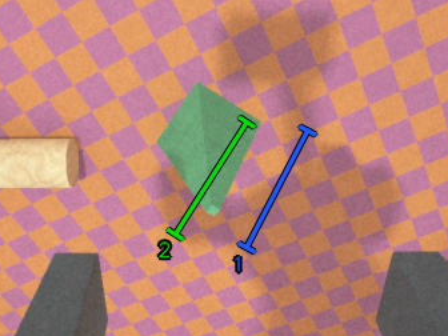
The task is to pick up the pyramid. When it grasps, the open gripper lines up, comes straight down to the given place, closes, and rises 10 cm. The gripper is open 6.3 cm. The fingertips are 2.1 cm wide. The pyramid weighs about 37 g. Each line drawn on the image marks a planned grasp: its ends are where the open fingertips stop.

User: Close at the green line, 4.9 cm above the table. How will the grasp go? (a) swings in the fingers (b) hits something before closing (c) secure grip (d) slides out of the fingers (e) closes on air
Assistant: c
